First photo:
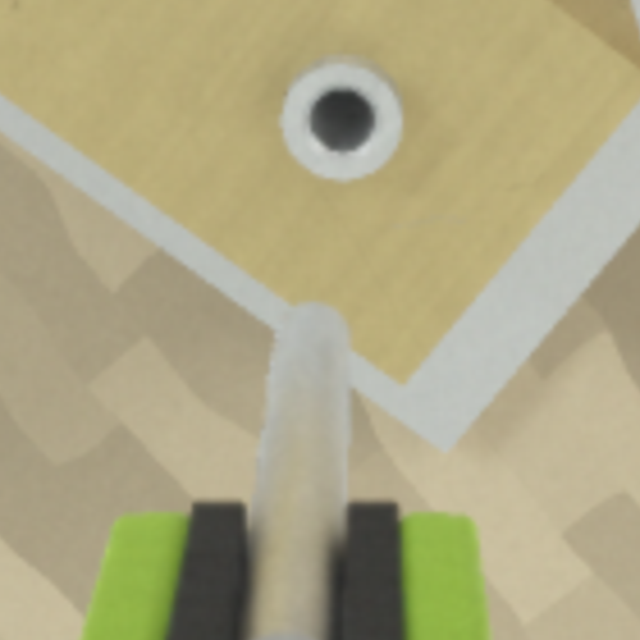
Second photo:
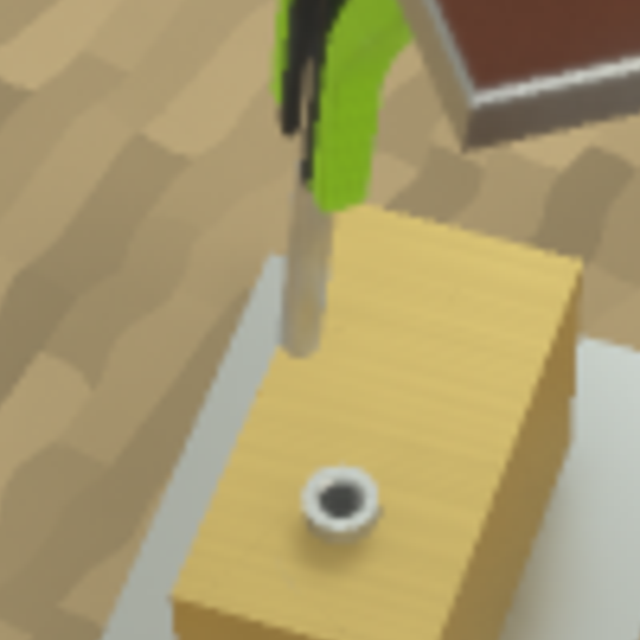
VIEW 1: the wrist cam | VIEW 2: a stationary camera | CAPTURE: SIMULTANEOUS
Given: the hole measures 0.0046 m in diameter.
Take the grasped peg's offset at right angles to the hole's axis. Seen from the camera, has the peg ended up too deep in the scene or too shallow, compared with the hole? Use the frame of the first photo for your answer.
Too deep
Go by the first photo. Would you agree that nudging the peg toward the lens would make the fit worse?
No
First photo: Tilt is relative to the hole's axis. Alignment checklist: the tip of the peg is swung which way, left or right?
left
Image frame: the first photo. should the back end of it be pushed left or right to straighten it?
left
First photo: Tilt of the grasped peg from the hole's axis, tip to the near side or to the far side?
Far side
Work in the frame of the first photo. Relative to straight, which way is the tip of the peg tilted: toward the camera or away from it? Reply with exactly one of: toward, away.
away
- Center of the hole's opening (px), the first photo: (341, 122)
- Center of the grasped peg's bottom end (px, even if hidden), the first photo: (313, 326)
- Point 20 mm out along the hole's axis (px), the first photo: (324, 216)
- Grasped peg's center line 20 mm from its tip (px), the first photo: (304, 445)
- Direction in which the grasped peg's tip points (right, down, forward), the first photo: [0.00, -0.15, 0.99]
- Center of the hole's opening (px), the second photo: (340, 497)
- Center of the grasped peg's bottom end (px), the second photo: (297, 353)
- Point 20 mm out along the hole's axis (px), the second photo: (336, 390)
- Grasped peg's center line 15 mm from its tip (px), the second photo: (307, 265)
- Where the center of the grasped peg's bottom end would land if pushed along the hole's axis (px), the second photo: (305, 506)
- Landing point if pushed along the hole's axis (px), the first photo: (339, 176)
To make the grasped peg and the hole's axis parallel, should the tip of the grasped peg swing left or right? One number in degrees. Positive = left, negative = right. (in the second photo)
-5
